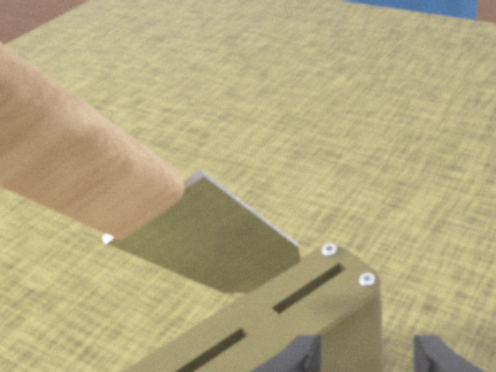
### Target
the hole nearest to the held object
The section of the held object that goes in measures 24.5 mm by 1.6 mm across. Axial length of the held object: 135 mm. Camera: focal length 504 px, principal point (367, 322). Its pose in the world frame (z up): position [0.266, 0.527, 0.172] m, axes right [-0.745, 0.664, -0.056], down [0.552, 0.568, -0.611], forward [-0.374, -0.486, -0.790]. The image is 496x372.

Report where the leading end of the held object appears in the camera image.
(274, 276)

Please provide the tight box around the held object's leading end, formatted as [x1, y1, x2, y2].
[248, 259, 301, 293]

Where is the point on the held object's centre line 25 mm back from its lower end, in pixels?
(222, 247)

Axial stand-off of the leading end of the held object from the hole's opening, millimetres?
12.4 mm

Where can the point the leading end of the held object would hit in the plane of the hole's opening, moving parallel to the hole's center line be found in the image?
(282, 304)

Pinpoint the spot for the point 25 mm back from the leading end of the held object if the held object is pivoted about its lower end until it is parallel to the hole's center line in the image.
(253, 206)

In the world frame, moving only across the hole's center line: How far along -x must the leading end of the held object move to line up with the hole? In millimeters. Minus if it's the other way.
+10.3

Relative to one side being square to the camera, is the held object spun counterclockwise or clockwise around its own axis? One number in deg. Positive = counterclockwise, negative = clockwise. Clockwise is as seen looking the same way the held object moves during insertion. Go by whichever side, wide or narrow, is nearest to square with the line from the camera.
-33

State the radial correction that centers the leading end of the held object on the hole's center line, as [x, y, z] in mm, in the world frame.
[-10.3, 0.4, 0.0]

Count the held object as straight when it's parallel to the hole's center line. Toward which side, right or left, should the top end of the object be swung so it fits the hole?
right

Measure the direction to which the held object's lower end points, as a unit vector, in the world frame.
[-0.48, -0.14, -0.87]

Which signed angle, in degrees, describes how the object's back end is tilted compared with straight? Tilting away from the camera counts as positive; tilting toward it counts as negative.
-21°

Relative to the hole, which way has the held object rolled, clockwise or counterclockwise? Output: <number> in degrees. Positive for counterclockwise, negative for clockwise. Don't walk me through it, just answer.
-21

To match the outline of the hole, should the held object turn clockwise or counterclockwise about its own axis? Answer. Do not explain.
Counterclockwise

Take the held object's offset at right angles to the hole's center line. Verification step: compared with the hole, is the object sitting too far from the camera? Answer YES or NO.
NO

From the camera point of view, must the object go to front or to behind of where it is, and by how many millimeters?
To behind, 4.1 mm
